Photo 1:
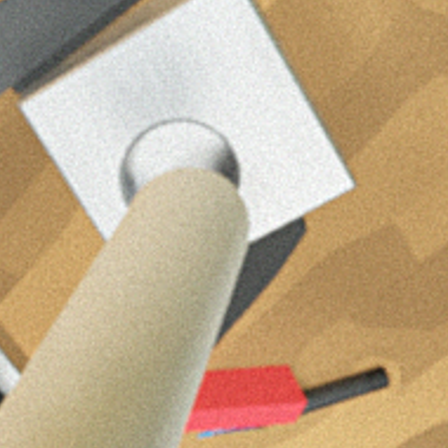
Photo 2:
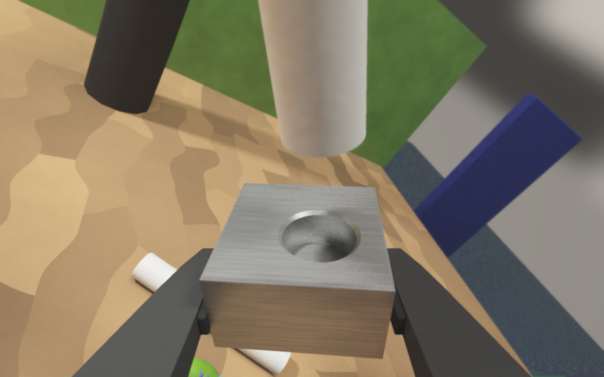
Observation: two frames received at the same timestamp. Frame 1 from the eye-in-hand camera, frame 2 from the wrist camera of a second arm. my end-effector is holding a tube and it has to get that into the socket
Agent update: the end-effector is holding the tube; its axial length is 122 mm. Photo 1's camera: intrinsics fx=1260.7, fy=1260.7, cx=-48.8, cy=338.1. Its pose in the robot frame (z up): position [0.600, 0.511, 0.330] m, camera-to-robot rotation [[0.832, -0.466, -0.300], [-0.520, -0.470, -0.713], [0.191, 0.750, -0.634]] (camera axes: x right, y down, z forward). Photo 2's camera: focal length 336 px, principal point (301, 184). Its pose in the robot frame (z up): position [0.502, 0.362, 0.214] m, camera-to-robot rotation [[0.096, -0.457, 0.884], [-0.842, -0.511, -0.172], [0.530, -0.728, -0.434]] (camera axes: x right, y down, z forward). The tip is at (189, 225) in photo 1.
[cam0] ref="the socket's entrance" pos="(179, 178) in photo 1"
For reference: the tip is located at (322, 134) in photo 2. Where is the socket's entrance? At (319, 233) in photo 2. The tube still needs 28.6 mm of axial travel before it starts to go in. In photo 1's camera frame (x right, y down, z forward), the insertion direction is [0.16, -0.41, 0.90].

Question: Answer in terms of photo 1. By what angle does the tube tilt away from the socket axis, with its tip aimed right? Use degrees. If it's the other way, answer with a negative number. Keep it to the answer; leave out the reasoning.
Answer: 9

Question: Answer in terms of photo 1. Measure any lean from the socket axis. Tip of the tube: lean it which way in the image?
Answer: Left

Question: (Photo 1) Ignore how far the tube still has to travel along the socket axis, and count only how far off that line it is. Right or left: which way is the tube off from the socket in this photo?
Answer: It's off to the right.

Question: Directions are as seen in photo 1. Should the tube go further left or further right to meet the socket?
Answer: left

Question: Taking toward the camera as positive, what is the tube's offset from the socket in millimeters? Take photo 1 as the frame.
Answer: 0.6 mm

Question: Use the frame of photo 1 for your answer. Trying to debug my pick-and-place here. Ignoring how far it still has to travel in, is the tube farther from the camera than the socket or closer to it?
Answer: Closer
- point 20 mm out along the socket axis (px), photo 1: (178, 212)
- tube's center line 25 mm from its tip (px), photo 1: (163, 278)
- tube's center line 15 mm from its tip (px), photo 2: (318, 71)
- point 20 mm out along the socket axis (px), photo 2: (320, 169)
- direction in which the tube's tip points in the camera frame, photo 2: [0.10, 0.79, 0.61]
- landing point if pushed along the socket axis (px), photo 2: (320, 229)
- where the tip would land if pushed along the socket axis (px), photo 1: (188, 175)
